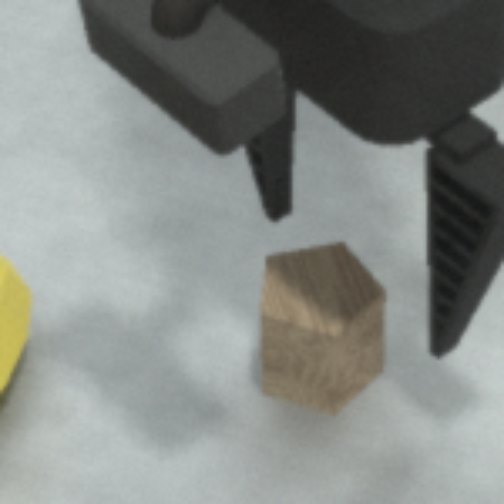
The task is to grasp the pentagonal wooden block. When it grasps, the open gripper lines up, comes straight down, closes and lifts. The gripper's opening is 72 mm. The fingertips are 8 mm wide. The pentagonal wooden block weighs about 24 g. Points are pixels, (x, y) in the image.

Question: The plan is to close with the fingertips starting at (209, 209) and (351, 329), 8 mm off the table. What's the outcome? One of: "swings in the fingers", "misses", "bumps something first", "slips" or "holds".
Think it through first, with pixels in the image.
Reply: Way in: a finger hits the pentagonal wooden block at (360, 262).
Answer: bumps something first
